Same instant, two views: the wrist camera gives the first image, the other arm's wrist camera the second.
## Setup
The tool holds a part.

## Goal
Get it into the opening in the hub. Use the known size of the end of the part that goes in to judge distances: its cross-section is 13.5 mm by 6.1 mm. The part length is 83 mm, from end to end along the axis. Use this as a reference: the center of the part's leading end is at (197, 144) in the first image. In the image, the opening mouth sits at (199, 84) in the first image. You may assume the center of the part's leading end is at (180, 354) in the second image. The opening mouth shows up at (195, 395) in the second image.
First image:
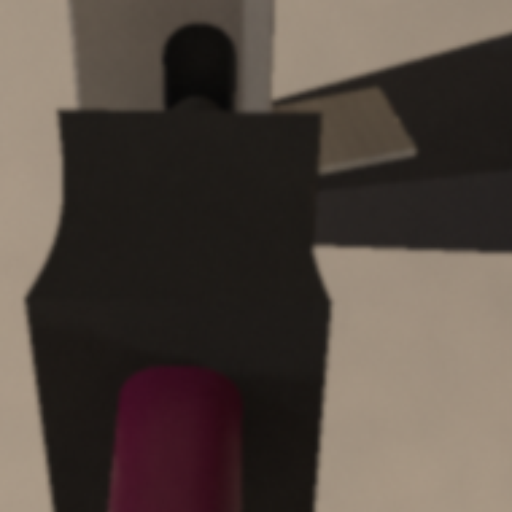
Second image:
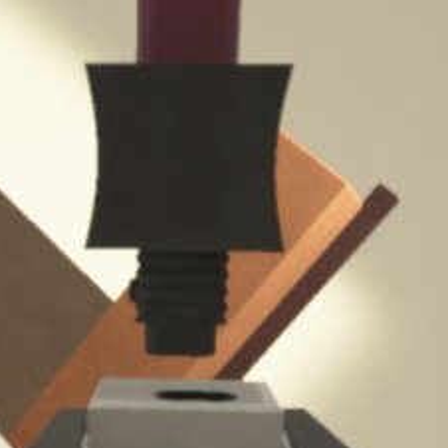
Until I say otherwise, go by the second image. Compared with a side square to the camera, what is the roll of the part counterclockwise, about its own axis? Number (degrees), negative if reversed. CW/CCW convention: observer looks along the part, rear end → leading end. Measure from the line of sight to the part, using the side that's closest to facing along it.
1
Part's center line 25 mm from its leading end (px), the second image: (183, 219)
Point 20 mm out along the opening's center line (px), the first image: (198, 181)
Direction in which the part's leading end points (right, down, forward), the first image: [0.02, -0.76, 0.65]
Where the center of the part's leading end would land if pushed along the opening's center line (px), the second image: (179, 395)
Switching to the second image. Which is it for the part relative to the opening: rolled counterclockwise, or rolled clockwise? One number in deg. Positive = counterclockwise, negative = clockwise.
0
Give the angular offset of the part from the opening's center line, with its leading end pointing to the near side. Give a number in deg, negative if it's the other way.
1
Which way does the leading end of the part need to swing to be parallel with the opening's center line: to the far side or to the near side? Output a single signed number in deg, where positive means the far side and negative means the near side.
1
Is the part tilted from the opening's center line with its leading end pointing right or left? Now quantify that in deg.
0°
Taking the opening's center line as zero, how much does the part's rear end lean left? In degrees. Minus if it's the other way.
0
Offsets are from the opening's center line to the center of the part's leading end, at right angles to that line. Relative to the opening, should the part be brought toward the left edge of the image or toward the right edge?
It should be brought toward the right edge.
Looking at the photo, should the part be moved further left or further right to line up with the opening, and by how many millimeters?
Further right, 3 mm
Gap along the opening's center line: 8 mm
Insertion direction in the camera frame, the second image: [-0.01, 0.98, 0.19]
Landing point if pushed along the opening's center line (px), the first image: (197, 107)
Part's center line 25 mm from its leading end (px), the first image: (190, 276)
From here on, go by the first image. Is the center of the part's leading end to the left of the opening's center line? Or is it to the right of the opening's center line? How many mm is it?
0 mm
